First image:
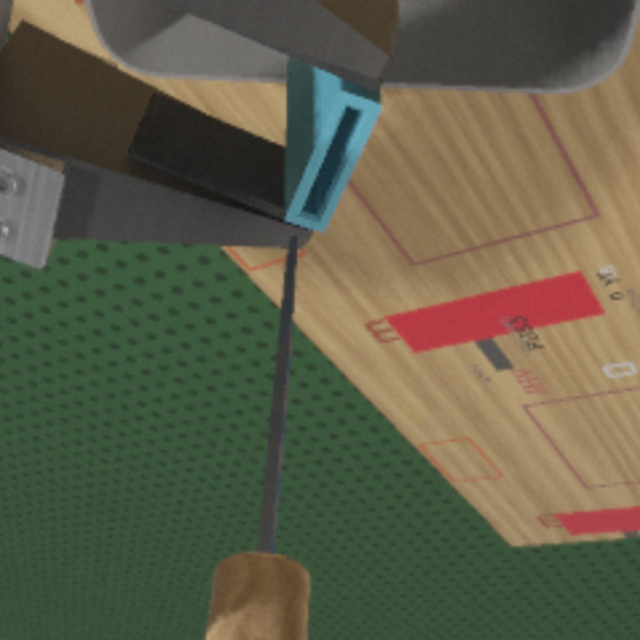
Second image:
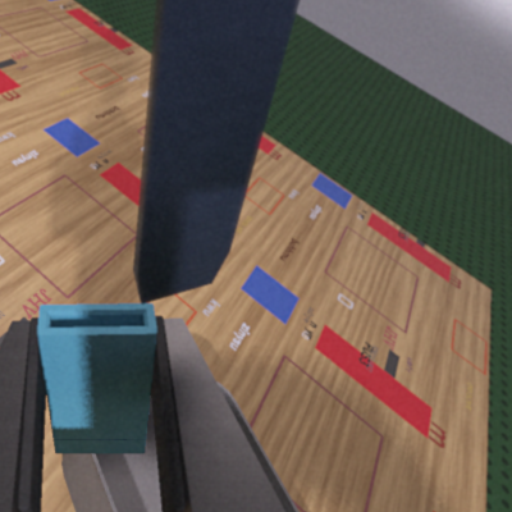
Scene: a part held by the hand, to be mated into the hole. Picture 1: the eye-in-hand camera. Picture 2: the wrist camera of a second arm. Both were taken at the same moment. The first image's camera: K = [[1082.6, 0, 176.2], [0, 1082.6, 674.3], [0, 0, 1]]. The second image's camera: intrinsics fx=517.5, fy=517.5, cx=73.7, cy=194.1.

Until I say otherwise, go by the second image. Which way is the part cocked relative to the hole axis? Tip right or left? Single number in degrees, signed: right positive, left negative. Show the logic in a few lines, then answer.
Tip at [176, 292]
30 mm back along its center line: [203, 146]
If it were straight, that would be at [196, 139]
The difference has a component of 6.6 px right
At about 8.13 px/mm, that's 6.6 / 8.13 = 0.8 mm
Its rear end leans asin(0.8 / 30) = 2° that way, so its tip points left
Answer: -2
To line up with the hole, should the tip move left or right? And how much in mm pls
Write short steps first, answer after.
Tip at [176, 292], hole at [96, 318]
Gap along the axis ≈ 7.9 mm
Pushed straight in, it lands at [172, 321]
Its miss has a component of 76.0 px right
Scale that way ≈ 5.77 px/mm
Offset = 76.0 / 5.77 = 13.2 mm
Answer: 13.2 mm left
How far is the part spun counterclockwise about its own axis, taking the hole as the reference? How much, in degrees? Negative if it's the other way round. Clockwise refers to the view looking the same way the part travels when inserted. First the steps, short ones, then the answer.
Across its tip, its midline runs from [140, 302] to [210, 281]
Matched to the hole, that would run from [137, 292] to [215, 291]
So it's rolled about 19° counterclockwise
Answer: +19
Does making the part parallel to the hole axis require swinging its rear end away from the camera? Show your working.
Tip at [176, 292]
30 mm back along its center line: [203, 146]
If it were straight, that would be at [196, 139]
The difference has a component of 6.6 px towards the camera
At about 4.49 px/mm, that's 6.6 / 4.49 = 1.5 mm
Its rear end leans asin(1.5 / 30) = 3° that way, so its tip points away from the camera
Answer: yes
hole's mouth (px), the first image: [331, 165]
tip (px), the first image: [291, 273]
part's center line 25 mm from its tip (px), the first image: [281, 385]
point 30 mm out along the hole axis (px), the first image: [335, 295]
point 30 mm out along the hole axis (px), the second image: [93, 186]
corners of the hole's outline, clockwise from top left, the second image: [49, 313], [143, 312], [144, 324], [49, 325]
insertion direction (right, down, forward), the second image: [0.04, 0.77, 0.64]
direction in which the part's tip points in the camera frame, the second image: [0.02, 0.73, 0.68]
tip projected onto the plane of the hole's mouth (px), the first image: [292, 241]
